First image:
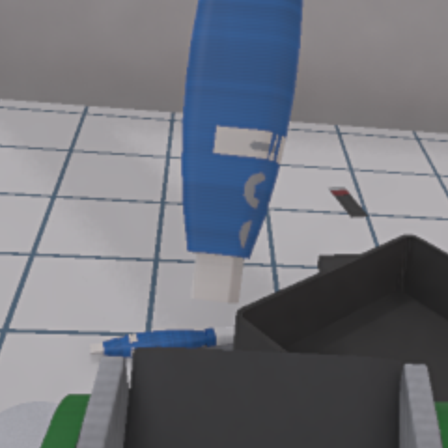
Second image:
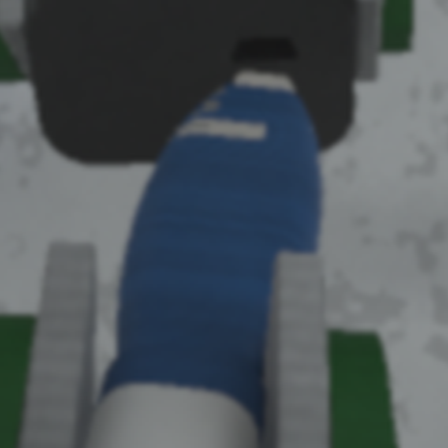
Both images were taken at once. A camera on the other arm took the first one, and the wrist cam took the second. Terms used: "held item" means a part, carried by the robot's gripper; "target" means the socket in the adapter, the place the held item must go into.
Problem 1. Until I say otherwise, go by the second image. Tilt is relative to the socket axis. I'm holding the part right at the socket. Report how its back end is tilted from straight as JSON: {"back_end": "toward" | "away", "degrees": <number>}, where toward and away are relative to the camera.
{"back_end": "toward", "degrees": 10}
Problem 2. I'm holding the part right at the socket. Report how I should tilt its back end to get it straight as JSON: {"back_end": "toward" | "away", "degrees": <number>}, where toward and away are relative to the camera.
{"back_end": "away", "degrees": 10}
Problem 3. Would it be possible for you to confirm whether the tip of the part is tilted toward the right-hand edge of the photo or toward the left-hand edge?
It is tilted toward the right-hand edge.
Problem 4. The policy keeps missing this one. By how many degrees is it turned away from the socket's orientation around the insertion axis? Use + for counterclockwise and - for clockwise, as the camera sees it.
-8°
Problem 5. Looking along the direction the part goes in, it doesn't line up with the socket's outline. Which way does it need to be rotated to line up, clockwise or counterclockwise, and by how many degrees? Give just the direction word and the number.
counterclockwise 8
